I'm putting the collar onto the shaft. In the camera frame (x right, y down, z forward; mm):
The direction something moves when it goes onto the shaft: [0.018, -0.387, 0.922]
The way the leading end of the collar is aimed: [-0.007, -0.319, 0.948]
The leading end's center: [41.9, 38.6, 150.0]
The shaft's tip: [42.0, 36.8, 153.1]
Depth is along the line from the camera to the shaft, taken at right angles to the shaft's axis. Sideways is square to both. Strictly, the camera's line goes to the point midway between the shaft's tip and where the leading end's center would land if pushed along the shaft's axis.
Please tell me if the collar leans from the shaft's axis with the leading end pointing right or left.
left
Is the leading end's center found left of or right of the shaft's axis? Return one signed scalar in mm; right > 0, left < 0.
-0.2
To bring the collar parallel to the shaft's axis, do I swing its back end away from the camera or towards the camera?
away
